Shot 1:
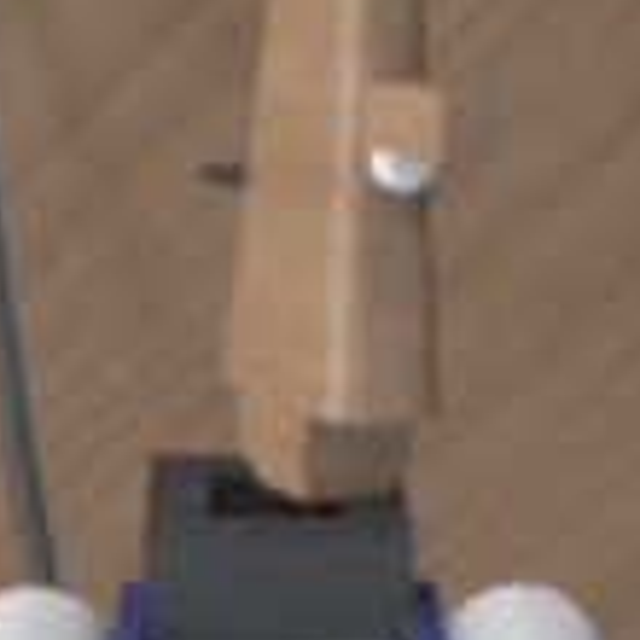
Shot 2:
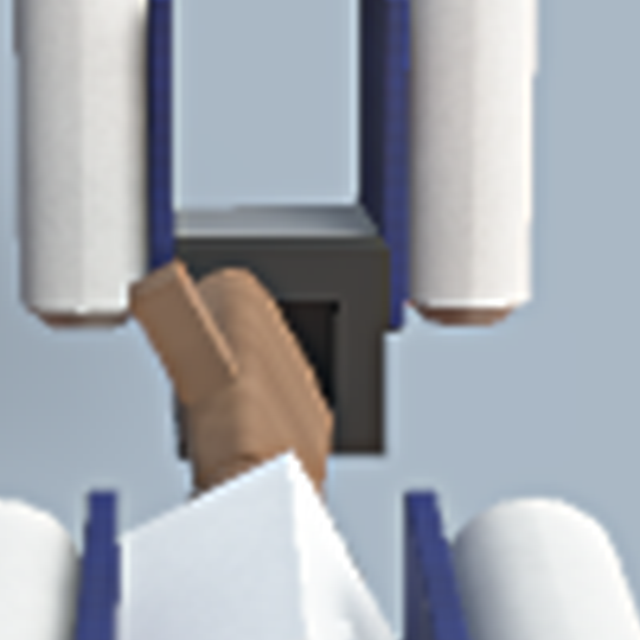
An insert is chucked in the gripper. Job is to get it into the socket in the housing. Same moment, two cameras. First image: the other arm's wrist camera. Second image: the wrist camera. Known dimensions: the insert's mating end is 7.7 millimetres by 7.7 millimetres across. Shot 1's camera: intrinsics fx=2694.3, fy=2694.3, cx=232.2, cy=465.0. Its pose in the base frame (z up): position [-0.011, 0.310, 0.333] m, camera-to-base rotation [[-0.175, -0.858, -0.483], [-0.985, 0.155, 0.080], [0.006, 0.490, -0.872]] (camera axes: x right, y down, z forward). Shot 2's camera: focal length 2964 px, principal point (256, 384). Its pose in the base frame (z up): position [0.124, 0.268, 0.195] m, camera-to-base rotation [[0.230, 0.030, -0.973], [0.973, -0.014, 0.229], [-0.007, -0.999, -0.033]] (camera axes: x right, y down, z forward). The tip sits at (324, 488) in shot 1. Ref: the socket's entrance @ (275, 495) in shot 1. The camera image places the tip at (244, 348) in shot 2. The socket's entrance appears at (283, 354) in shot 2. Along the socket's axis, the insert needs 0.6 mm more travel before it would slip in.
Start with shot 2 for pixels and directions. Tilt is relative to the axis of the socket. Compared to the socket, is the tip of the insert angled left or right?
Right.
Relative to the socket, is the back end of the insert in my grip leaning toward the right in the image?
No
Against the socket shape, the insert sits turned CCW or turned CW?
CCW
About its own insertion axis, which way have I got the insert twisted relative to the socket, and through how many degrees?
Counterclockwise, through 28 degrees.
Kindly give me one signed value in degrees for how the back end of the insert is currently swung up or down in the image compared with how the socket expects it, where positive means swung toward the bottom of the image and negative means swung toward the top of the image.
+7°
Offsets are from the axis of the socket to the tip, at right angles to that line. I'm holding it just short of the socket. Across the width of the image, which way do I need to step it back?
To the right.
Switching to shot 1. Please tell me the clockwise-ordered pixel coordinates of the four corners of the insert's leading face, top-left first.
(262, 482), (340, 475), (387, 494), (308, 502)
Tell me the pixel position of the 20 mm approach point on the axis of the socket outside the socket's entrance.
(276, 174)
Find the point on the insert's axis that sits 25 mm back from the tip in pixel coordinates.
(341, 74)
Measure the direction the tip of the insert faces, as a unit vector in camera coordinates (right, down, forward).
[-0.03, 0.98, 0.22]
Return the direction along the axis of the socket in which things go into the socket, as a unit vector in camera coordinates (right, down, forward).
[0.00, 0.94, 0.33]
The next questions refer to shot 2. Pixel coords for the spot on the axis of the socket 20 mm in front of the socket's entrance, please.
(302, 412)
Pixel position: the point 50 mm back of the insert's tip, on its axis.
(259, 610)
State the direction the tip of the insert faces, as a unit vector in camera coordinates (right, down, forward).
[-0.02, -0.32, 0.95]
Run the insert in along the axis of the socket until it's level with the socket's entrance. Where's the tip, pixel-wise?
(244, 346)
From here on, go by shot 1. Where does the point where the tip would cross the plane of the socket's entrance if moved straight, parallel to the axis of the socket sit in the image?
(324, 498)
